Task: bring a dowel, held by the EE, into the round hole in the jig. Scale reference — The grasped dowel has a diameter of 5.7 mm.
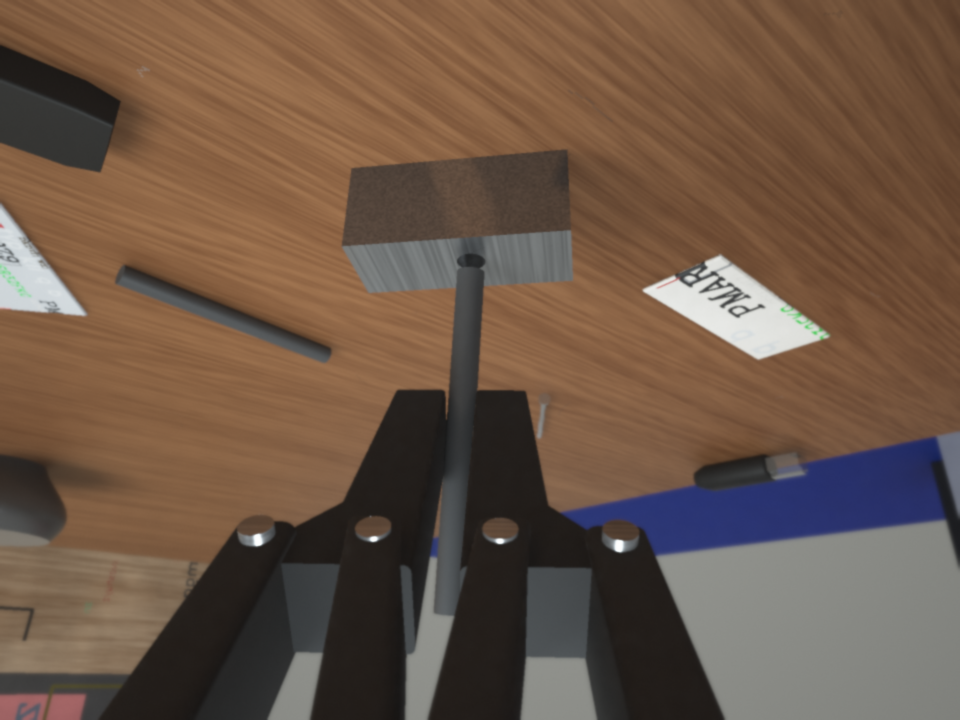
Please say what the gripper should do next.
Swing the dowel's rear end 12° toward the camera, pivoting on its tip. Then guide it straight in.

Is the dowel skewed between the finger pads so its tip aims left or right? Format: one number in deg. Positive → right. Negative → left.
3

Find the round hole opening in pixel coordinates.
(471, 261)

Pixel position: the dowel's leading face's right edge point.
(484, 272)

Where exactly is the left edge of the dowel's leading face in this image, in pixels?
(457, 271)

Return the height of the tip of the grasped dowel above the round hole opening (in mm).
2.6 mm

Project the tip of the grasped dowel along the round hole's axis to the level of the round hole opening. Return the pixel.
(471, 261)

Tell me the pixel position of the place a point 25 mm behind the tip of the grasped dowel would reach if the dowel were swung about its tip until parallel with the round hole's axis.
(467, 383)

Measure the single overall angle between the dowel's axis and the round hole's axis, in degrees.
12°
